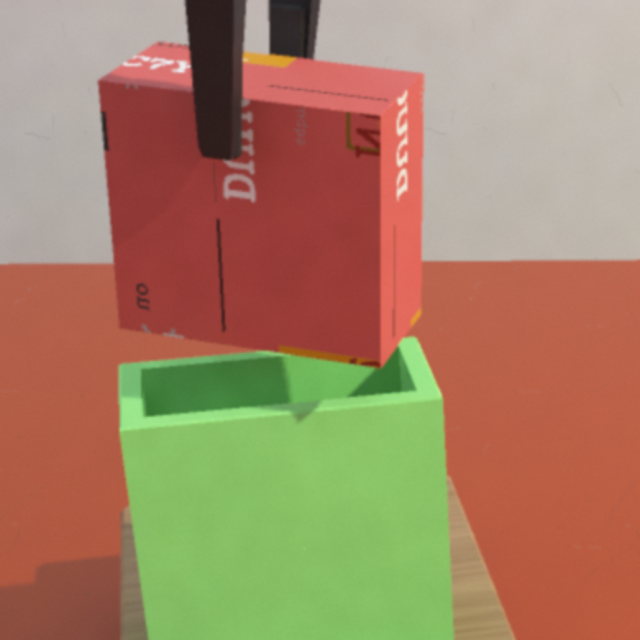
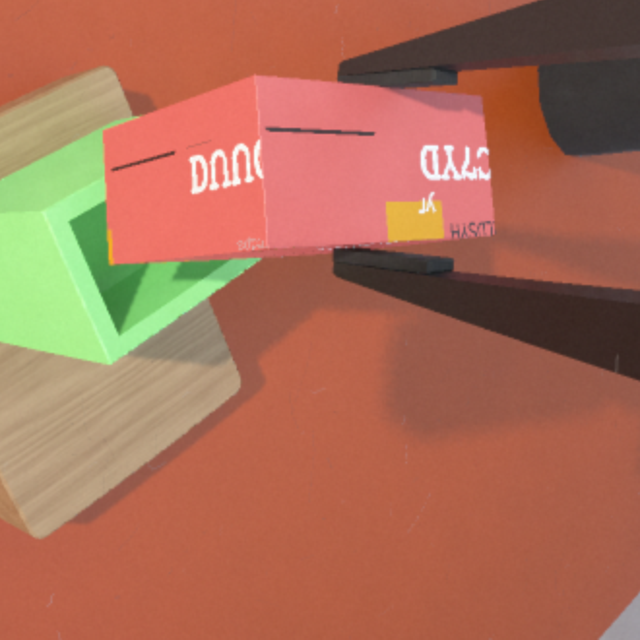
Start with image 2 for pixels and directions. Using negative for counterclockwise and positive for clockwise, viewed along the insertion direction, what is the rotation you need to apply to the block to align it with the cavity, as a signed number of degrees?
-26°
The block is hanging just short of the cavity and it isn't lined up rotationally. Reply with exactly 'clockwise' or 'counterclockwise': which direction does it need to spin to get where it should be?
counterclockwise
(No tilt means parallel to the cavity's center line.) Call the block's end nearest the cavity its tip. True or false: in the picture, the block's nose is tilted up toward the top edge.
False
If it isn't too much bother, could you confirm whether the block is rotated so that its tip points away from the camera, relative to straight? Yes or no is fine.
Yes
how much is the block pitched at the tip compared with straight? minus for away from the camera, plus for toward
-5°
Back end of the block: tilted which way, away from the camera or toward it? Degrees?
Toward the camera, 5°
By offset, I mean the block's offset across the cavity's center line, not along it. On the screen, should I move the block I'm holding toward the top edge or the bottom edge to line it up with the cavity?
bottom
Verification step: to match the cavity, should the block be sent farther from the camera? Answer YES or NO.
YES
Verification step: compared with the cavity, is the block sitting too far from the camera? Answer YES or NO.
NO
